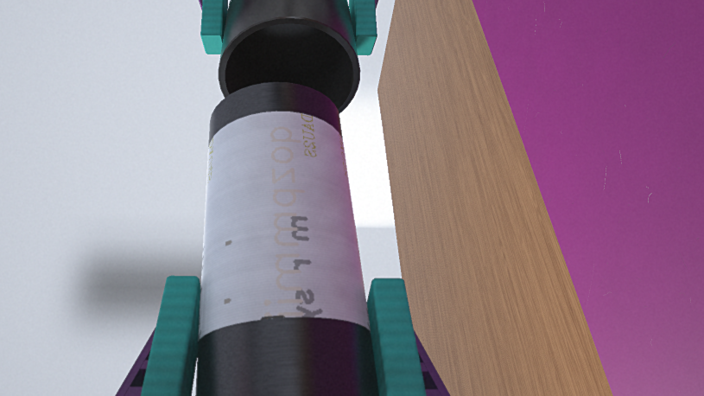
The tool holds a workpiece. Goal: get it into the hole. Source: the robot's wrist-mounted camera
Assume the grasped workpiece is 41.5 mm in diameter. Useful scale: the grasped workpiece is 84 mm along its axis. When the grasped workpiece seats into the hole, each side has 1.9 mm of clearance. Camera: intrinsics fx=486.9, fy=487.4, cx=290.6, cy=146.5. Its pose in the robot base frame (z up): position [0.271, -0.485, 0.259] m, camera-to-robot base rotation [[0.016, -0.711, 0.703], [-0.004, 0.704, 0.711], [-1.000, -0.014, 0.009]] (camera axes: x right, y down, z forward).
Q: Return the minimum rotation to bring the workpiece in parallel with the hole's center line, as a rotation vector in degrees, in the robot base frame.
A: [0, 3, 10]

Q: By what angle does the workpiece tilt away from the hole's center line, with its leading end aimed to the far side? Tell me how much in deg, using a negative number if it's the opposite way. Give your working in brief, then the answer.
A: If it were straight, the workpiece would be seen about 42° from end-on
It's seen about 52° from end-on
Its back end leans 52 - 42 = 10° to the far side, so its leading end points to the near side
Final answer: -10

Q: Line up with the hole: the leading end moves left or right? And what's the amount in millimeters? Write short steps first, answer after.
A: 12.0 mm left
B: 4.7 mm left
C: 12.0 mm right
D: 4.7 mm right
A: Leading end at x=275, y=121, hole at x=289, y=80
Gap along the axis ≈ 21.2 mm
Pushed straight in, it lands at x=275, y=80
Its miss has a component of 13.4 px left
Scale that way ≈ 2.84 px/mm
Offset = 13.4 / 2.84 = 4.7 mm
Final answer: D

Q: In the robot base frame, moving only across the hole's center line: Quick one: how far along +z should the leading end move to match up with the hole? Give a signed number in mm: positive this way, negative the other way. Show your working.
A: Move right ≈ 4.7 mm, along [0.03, 0.01, -1.00]
Move to the far side ≈ -0.3 mm, along [0.00, 1.00, 0.01]
z: 4.7 × -1.0 + -0.3 × 0.01 = -4.7 mm
Final answer: -4.7

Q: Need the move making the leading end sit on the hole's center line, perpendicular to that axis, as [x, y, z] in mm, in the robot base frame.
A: [0.1, -0.2, -4.7]

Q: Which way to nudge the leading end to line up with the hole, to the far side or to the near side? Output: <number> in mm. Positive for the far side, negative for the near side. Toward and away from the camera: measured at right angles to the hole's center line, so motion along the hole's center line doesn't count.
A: -0.3

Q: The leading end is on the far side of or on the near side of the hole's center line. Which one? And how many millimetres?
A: far side, 0.3 mm

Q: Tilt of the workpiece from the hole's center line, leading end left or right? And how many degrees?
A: left, 3°

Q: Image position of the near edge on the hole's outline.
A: x=290, y=23

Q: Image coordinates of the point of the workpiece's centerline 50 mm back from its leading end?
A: x=281, y=271

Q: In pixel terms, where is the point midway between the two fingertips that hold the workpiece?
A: x=285, y=292

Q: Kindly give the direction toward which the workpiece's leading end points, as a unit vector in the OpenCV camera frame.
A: [-0.05, -0.82, 0.57]

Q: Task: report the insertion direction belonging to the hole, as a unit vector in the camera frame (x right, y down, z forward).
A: [-0.01, -0.71, 0.70]

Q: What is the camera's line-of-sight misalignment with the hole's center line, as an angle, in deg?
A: 38°

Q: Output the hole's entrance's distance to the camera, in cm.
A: 17.3 cm

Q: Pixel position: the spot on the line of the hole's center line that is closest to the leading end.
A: x=289, y=120
